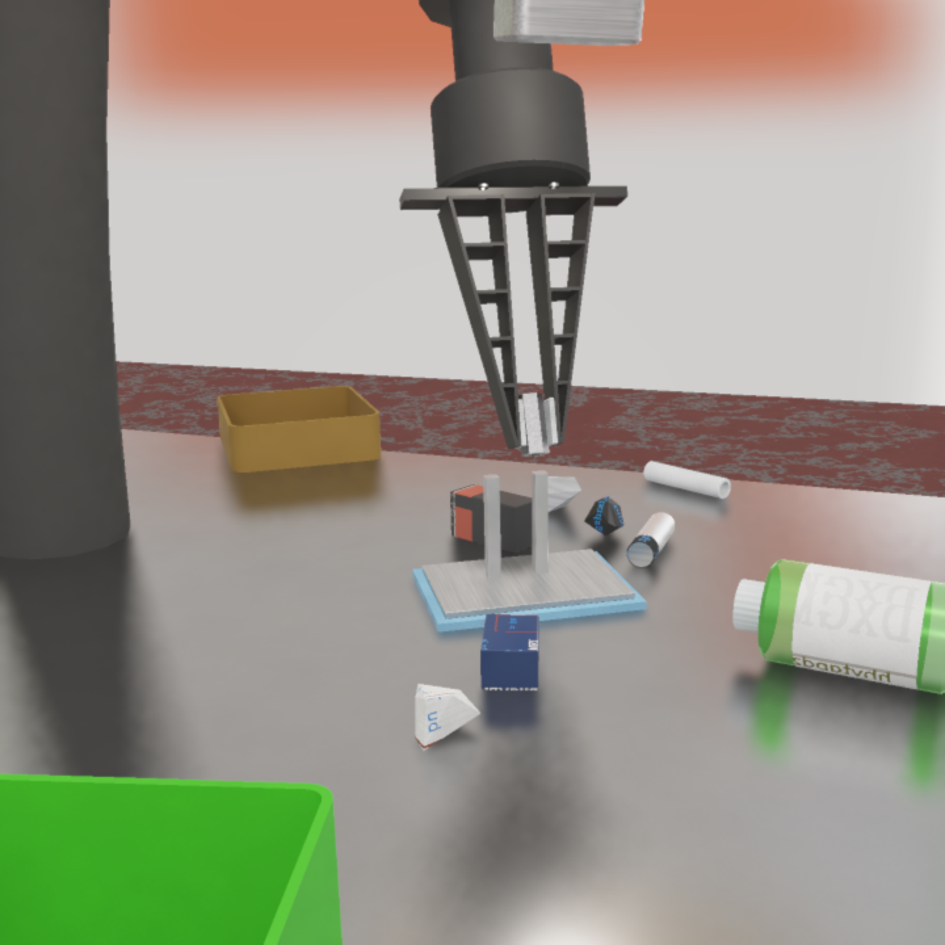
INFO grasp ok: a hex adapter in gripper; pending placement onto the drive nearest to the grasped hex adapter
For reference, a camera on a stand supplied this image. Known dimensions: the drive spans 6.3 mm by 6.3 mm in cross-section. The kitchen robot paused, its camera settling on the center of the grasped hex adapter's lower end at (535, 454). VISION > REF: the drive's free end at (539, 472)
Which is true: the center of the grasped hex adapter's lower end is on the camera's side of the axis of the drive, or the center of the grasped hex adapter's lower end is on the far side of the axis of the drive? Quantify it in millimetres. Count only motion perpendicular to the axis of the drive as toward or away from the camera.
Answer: Can't tell exactly from this view: probably between 4 mm to the camera's side and 6 mm to the far side. A closer look or another angle would help.

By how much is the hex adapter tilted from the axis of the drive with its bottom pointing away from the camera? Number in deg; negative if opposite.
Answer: -20.9

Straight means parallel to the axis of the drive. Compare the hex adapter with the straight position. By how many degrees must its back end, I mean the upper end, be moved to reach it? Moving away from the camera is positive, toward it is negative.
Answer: -20.9°

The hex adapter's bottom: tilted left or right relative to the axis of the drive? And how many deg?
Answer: right, 6.3°

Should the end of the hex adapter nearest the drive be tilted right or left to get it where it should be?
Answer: left

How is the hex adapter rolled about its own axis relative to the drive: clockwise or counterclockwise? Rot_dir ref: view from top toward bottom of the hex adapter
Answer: counterclockwise

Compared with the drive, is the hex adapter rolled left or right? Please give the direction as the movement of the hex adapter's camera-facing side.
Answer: right
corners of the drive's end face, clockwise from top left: (531, 471), (544, 470), (548, 473), (535, 474)
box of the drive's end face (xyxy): [531, 470, 548, 474]
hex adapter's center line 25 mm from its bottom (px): (529, 402)
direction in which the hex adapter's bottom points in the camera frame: [0.11, 0.99, -0.10]
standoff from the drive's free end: 8 mm
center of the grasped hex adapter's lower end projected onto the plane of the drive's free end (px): (535, 470)
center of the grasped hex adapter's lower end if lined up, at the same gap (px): (539, 456)
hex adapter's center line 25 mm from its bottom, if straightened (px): (535, 402)
